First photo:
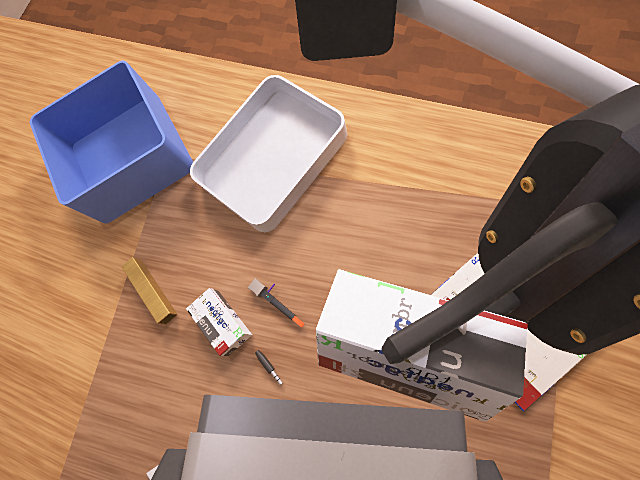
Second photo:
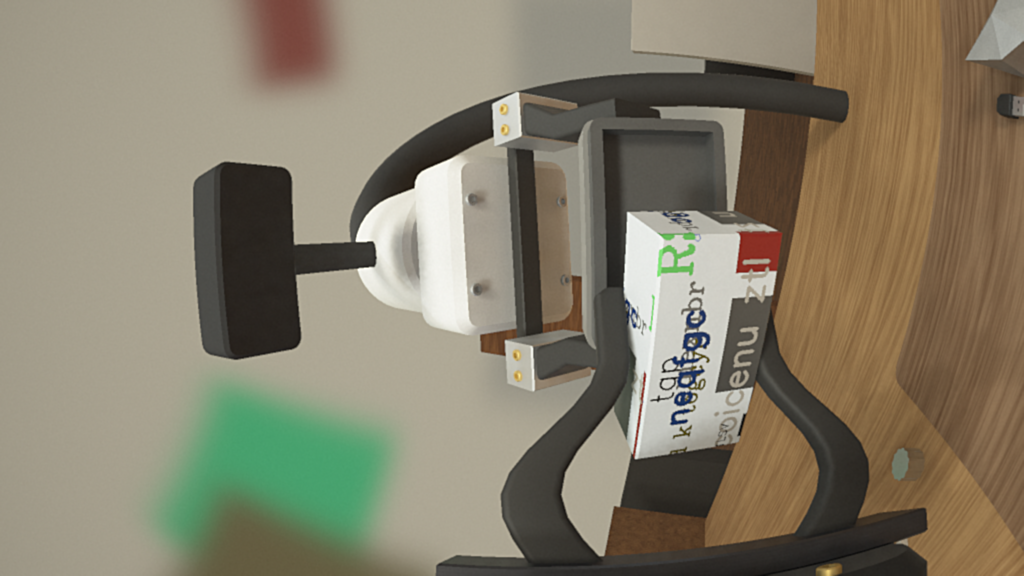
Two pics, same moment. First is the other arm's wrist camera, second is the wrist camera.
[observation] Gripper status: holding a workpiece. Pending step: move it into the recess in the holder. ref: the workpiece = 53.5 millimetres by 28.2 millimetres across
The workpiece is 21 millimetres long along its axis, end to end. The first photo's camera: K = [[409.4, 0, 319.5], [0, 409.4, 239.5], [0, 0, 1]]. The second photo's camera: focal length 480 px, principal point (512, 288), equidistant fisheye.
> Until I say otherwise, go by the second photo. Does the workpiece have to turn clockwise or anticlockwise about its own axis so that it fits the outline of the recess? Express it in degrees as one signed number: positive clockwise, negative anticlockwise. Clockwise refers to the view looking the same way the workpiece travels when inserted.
0
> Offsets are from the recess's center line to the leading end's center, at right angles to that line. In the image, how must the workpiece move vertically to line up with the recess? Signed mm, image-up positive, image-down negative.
+19 mm
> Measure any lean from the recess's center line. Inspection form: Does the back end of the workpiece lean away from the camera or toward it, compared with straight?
The back end leans 12° away from the camera.
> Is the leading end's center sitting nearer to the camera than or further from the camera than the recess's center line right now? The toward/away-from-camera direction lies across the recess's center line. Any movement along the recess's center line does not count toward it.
Further
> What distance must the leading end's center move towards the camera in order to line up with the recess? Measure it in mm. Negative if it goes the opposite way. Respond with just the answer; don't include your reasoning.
7
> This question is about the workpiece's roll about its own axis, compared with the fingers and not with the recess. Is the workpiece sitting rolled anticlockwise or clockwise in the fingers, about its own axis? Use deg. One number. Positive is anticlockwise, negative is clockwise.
-1
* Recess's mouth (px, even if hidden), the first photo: (332, 410)
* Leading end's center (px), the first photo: (405, 379)
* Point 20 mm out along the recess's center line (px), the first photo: (335, 337)
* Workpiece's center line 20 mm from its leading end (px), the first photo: (419, 317)
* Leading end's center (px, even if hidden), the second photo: (674, 316)
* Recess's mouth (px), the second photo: (663, 234)
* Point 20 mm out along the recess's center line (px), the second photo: (684, 234)
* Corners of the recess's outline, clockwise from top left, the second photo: (602, 129), (713, 131), (715, 336), (606, 340)
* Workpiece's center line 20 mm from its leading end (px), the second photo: (707, 354)
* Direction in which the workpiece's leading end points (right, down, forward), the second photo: [-0.08, -0.36, 0.93]
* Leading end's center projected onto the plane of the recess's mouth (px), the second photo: (665, 310)
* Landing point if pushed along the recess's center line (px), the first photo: (406, 415)
